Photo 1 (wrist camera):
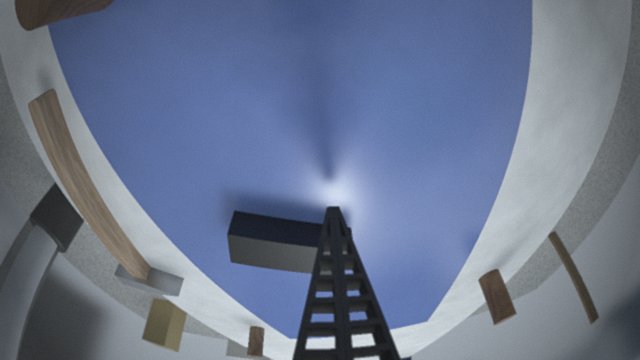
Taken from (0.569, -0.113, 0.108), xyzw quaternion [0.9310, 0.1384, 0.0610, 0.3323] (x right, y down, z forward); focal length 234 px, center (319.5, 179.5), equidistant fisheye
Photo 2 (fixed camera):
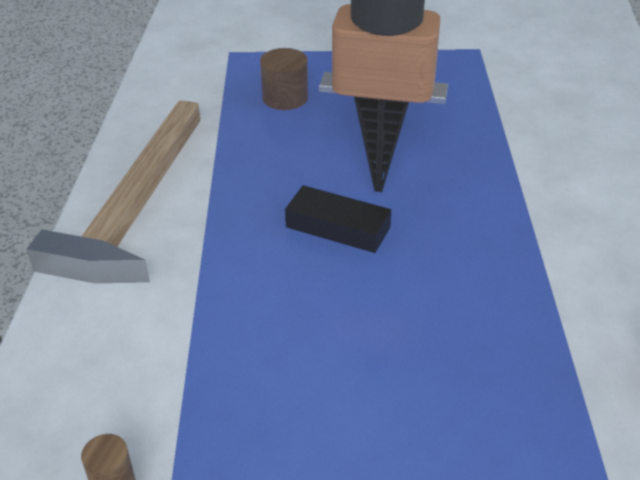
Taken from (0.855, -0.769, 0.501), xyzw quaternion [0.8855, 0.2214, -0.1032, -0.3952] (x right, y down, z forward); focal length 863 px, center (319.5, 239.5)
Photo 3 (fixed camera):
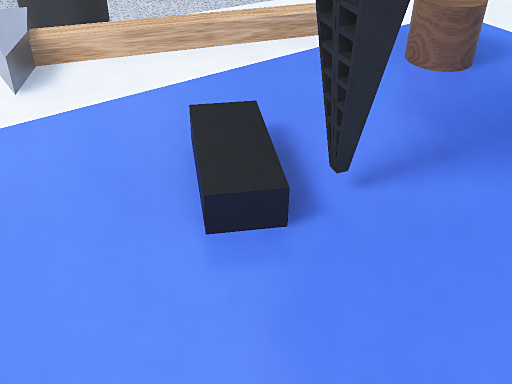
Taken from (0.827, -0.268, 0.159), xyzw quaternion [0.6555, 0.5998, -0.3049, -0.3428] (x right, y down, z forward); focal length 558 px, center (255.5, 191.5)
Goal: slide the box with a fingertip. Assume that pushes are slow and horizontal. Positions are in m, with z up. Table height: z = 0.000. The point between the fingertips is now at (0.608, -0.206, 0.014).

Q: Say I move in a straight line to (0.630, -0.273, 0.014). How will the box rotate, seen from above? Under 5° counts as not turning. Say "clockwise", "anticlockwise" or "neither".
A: clockwise

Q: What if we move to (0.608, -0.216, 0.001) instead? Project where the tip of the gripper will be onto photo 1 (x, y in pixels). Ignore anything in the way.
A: (326, 206)
